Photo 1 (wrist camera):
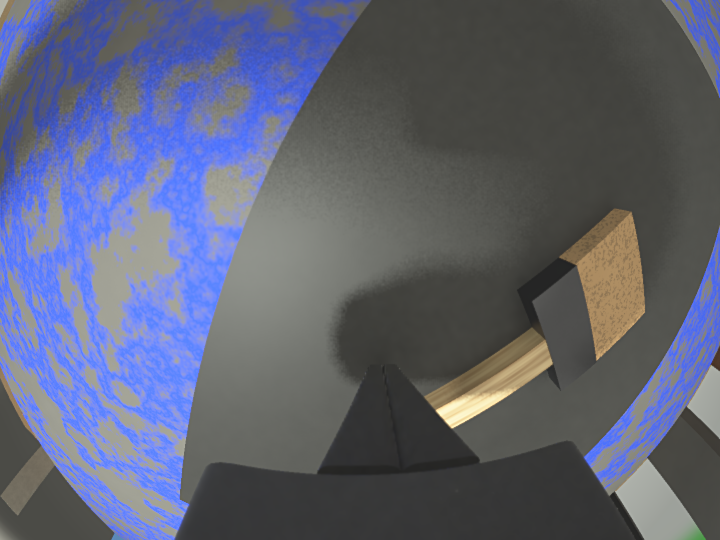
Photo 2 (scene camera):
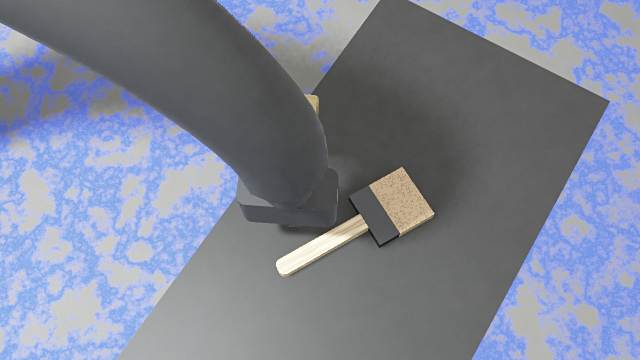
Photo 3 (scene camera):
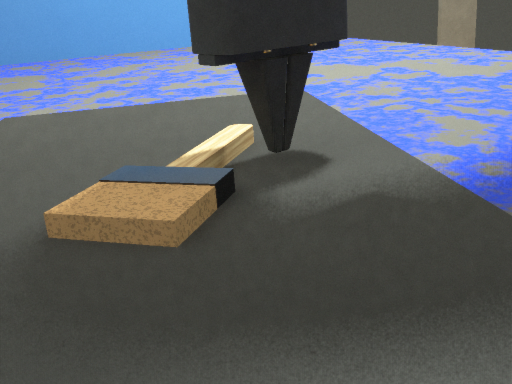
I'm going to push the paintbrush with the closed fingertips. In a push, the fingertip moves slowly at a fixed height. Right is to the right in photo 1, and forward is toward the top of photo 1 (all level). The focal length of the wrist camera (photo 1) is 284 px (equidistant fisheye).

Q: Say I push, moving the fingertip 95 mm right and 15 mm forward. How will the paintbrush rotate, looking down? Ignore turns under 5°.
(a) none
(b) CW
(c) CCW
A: a

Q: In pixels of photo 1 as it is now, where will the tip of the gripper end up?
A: [571, 326]
